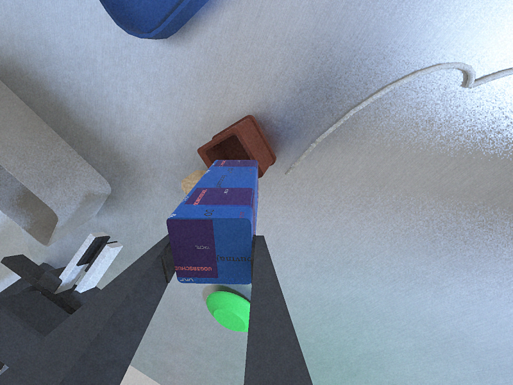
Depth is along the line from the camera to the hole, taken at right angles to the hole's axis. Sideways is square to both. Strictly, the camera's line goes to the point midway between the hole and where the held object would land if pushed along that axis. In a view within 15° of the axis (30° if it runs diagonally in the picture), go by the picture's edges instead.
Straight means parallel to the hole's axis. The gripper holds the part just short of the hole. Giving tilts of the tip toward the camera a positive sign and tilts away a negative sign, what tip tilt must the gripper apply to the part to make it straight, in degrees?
+18°
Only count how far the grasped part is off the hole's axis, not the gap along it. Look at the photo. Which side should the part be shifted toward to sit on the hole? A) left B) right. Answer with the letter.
A
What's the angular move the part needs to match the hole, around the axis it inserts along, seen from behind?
30 degrees counterclockwise
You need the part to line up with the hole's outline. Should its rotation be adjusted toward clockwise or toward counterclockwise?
It should be adjusted toward counterclockwise.
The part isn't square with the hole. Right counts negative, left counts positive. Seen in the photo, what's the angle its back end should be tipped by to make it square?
6°
